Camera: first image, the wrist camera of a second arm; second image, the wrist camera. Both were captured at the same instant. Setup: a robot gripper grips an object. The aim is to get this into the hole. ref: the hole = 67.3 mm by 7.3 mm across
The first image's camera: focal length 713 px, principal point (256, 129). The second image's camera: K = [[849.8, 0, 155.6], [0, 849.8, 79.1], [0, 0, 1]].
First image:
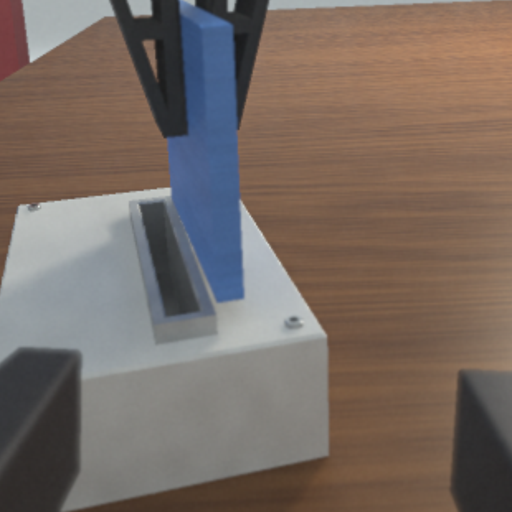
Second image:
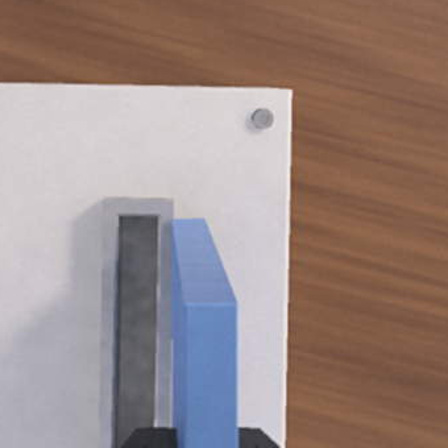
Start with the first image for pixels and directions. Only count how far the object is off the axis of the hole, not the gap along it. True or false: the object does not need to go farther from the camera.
True
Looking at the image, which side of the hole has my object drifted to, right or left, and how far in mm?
Right, 9.6 mm
